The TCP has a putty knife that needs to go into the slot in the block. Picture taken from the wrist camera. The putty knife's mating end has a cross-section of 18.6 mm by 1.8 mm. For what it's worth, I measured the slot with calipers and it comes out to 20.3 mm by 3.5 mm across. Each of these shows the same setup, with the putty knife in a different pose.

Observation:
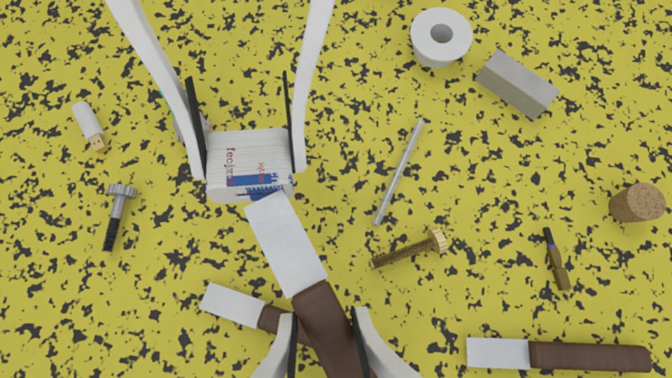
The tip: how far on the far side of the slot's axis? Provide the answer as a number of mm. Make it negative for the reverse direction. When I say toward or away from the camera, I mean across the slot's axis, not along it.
-4.6

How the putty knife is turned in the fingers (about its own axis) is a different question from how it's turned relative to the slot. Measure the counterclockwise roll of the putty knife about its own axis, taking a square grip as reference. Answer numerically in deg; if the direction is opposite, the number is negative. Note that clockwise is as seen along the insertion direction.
-1
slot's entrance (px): (260, 194)
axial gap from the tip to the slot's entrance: 3.7 mm

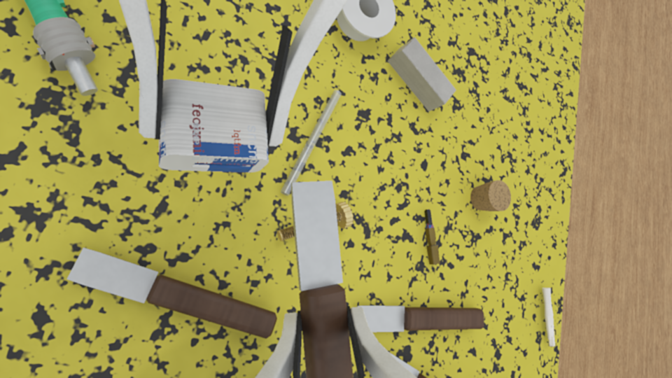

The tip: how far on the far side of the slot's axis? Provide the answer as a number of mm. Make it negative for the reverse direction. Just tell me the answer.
10.7

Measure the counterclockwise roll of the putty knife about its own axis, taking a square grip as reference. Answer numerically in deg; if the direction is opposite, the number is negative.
-28
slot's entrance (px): (224, 166)
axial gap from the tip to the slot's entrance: 5.1 mm

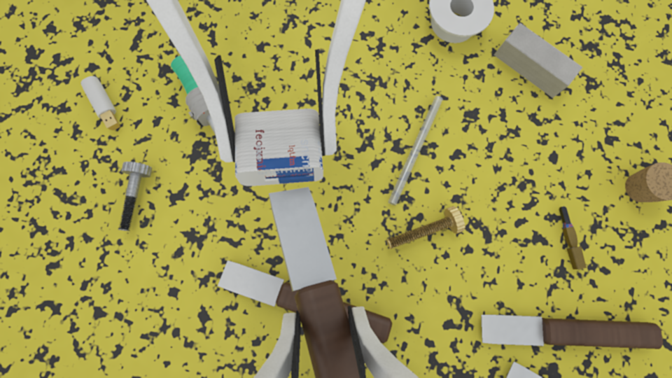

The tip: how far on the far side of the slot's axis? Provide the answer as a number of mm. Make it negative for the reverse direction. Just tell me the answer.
2.5

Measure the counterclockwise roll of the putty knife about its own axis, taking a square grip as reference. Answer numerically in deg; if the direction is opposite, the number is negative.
-19
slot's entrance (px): (289, 177)
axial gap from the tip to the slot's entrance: 5.1 mm

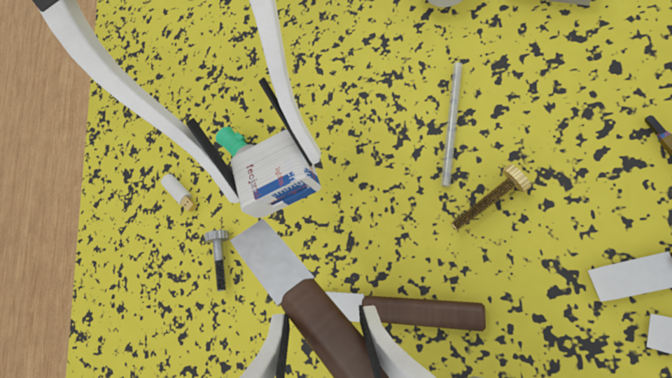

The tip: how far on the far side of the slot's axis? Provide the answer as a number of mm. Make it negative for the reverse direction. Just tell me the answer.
12.1

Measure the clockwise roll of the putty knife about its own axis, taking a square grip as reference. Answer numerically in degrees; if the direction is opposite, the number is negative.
-8
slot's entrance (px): (289, 196)
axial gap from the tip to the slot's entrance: 5.3 mm

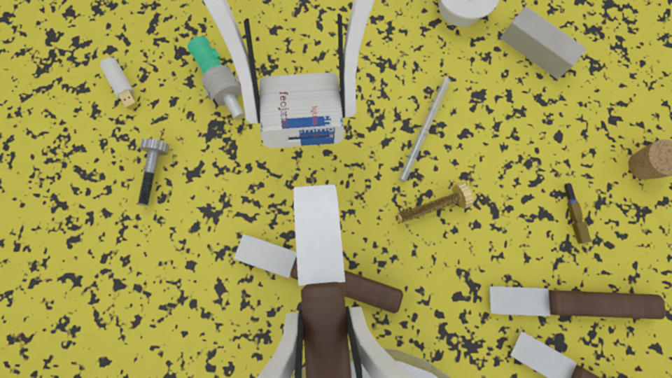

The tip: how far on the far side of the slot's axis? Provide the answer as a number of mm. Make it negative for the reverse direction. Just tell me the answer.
0.0

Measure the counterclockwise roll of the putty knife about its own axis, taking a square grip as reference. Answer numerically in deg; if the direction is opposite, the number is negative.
0
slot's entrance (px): (311, 138)
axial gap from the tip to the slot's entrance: 22.8 mm

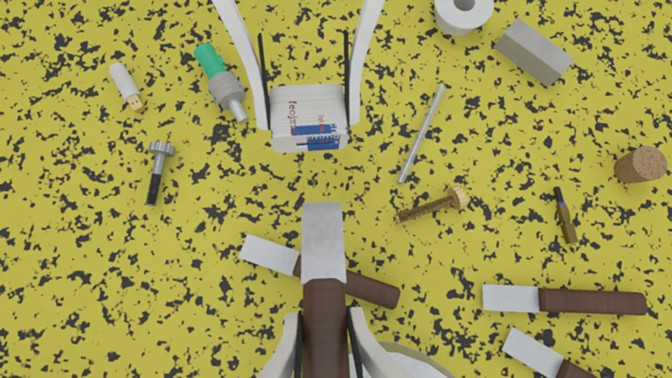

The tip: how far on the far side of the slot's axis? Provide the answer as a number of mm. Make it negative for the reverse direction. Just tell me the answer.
6.2

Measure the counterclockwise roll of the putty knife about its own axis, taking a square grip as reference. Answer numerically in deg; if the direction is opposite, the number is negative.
0
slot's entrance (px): (317, 144)
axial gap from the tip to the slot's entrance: 27.6 mm
